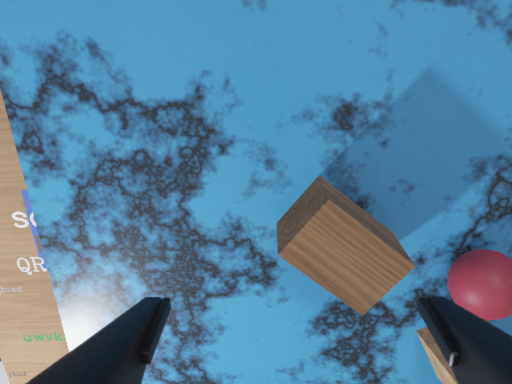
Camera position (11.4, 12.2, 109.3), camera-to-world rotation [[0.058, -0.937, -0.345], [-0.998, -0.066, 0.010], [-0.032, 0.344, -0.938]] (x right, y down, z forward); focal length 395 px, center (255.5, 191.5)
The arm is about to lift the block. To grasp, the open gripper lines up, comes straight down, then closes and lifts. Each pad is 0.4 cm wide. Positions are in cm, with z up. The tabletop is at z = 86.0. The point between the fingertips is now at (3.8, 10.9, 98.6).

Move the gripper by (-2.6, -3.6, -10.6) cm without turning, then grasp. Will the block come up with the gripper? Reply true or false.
true

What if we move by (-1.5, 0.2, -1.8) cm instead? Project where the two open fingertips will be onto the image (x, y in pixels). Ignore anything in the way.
(176, 306) and (386, 306)

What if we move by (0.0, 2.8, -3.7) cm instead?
(125, 244) and (316, 242)

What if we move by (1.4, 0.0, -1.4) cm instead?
(179, 244) and (411, 243)

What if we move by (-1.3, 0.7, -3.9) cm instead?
(176, 272) and (361, 271)

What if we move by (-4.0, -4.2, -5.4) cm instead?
(284, 311) and (449, 311)
